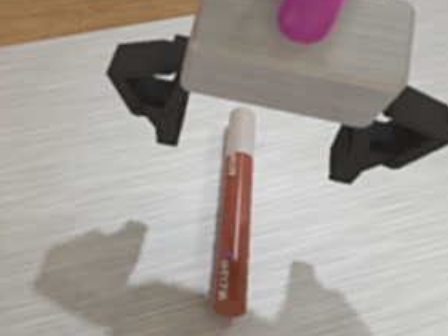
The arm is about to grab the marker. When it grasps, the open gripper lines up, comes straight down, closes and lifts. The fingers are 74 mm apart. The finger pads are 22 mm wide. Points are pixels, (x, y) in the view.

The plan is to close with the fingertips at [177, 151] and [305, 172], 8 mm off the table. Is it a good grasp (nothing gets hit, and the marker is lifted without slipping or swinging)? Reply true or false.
true
